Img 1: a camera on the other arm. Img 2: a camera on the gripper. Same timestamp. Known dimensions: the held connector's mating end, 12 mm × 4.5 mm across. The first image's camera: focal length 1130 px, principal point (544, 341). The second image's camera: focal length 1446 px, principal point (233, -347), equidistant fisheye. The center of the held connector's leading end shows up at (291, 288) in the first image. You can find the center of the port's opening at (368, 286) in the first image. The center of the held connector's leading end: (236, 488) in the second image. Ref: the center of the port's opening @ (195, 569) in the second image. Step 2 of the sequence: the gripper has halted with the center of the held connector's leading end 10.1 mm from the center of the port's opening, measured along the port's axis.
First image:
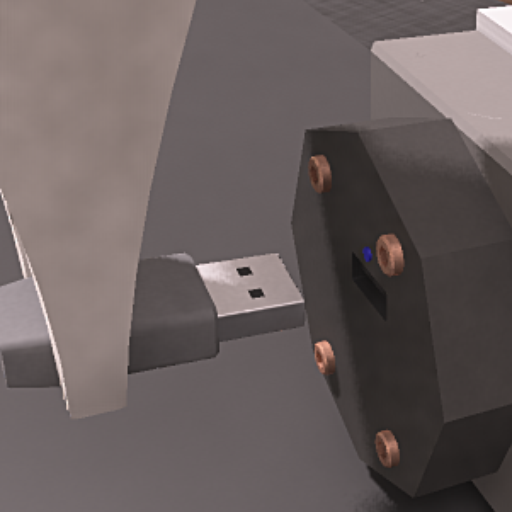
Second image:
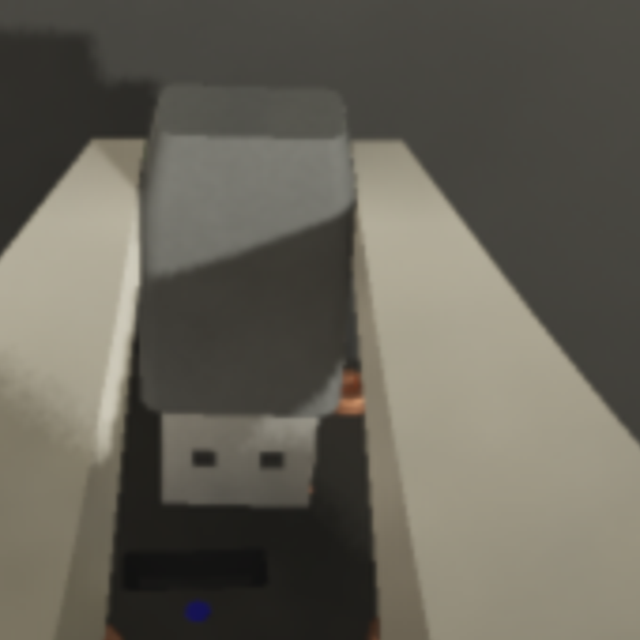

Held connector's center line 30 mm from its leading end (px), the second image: (247, 198)
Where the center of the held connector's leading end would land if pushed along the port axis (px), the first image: (359, 274)
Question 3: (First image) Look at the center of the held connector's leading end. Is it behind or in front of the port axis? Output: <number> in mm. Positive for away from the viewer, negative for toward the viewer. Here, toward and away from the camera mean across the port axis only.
+2.9
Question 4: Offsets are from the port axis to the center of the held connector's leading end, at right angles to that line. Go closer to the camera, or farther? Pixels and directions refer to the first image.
Closer.
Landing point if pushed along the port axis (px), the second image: (235, 567)
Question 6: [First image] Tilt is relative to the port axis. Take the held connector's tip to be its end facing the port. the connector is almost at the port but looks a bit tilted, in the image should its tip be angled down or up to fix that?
its tip should be angled up.
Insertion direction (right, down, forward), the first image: [0.86, -0.22, 0.46]
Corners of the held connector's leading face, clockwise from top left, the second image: (164, 467), (308, 471), (310, 508), (161, 504)
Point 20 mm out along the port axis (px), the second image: (192, 402)
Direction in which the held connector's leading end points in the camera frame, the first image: [0.87, -0.19, 0.46]
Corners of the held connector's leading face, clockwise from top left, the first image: (277, 251), (306, 300), (305, 327), (277, 277)
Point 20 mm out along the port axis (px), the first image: (227, 316)
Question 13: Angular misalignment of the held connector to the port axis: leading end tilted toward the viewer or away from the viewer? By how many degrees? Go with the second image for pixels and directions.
Away, 2°
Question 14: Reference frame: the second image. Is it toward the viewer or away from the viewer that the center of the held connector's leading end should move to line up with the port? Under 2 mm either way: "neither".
neither
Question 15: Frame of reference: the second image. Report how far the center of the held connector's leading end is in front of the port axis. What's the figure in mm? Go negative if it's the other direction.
-0.3
